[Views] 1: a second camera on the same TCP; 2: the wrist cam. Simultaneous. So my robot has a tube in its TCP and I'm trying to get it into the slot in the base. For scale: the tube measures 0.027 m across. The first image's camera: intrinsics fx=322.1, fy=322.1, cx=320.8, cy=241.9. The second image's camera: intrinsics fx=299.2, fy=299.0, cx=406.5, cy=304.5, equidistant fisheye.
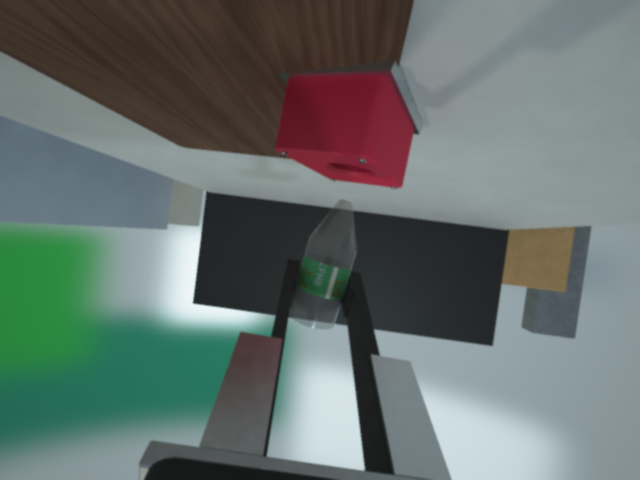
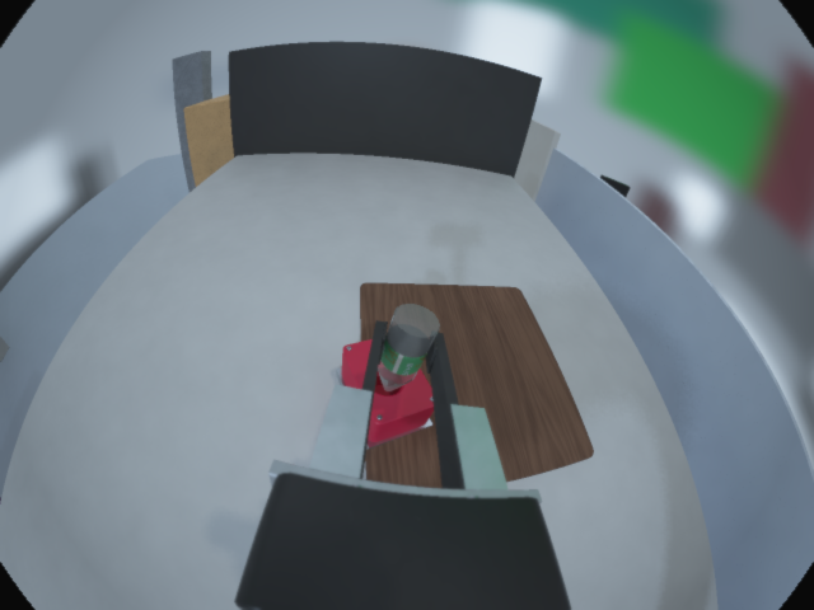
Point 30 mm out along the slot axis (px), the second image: [391, 358]
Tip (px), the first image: [346, 201]
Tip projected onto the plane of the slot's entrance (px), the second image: [384, 400]
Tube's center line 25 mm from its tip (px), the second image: [397, 366]
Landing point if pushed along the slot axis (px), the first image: [353, 164]
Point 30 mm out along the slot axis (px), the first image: [339, 219]
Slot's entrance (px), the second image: [386, 379]
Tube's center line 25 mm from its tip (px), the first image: [332, 245]
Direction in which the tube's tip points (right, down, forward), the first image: [0.28, -0.95, -0.11]

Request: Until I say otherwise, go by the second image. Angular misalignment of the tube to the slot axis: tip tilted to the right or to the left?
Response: Left

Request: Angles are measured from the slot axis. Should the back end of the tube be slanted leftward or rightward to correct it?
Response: It should be slanted leftward.
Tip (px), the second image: [388, 387]

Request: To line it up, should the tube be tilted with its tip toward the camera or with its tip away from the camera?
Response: Tilt it 4.1° with its tip away from the camera.

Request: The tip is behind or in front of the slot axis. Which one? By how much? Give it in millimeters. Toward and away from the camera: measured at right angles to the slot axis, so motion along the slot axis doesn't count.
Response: In front, 19.5 mm

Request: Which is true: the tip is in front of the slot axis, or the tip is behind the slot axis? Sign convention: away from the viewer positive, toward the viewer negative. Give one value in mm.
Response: -19.5
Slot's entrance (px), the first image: [349, 170]
